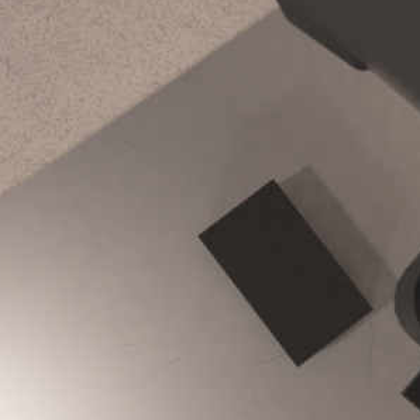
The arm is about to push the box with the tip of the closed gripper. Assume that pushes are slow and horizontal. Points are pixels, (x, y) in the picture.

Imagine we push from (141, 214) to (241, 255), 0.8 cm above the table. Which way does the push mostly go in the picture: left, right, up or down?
right

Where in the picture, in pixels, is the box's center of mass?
(285, 273)

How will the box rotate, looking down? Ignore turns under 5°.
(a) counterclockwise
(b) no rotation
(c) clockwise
b
